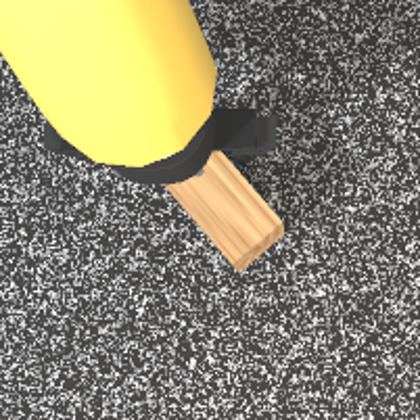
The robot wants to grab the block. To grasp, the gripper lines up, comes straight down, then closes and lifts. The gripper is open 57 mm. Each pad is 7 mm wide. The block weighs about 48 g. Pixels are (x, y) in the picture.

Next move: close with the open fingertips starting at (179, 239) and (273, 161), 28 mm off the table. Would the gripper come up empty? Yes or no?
No
